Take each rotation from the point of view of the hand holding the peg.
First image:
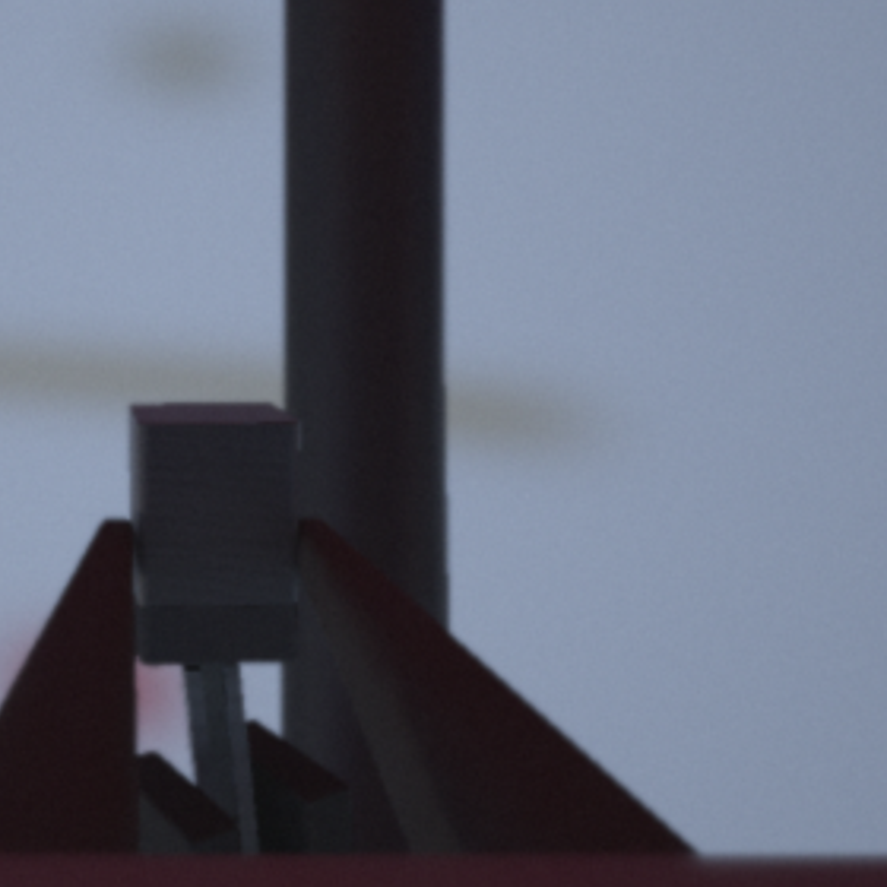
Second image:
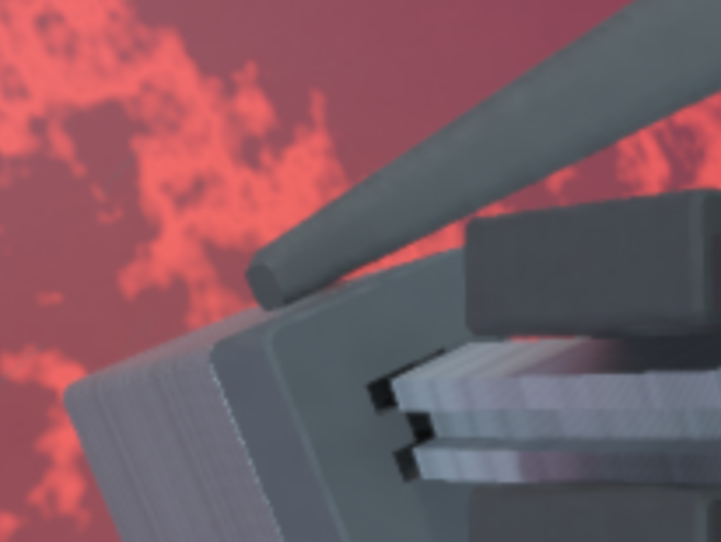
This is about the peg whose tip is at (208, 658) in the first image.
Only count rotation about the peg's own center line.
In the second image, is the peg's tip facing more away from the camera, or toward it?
Away
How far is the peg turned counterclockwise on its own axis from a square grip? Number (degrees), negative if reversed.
21
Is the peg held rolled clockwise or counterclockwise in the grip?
Counterclockwise
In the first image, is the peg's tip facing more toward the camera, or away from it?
Toward
